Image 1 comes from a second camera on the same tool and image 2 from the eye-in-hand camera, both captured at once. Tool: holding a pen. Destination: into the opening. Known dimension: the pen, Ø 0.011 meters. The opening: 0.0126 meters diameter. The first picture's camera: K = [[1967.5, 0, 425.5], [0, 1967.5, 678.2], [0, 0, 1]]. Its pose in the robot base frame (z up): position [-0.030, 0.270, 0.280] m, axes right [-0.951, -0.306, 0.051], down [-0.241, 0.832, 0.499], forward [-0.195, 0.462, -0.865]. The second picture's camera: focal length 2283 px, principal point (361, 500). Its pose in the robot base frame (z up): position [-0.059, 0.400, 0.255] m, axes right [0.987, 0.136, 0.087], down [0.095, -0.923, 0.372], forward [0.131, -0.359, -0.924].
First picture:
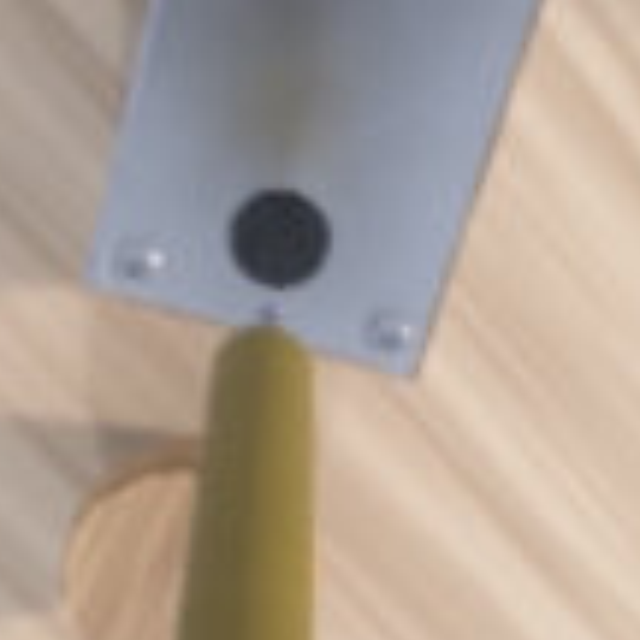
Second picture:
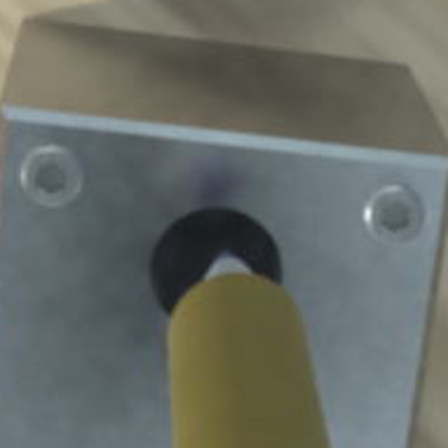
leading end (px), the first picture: (267, 309)
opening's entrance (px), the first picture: (279, 239)
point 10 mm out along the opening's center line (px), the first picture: (278, 265)
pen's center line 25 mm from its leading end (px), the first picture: (262, 384)
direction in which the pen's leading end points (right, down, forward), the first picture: [-0.05, -0.48, 0.88]
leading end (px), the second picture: (225, 257)
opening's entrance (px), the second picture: (216, 272)
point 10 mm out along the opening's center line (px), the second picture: (219, 303)
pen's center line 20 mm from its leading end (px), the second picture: (235, 329)
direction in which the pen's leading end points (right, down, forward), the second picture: [-0.09, -0.39, 0.92]
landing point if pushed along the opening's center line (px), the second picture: (221, 222)
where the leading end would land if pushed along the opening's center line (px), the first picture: (269, 276)
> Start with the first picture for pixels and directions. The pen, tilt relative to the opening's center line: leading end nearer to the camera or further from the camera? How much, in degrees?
further, 1.3°
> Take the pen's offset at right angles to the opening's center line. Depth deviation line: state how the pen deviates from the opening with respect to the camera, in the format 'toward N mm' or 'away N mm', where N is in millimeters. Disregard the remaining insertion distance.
away 5 mm
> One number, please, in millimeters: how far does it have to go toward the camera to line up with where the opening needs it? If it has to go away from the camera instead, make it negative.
+5 mm
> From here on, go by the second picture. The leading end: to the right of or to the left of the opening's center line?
right
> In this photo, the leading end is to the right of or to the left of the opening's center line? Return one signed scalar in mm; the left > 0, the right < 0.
-1
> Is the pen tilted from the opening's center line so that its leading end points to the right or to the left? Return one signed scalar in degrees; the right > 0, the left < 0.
-0.3
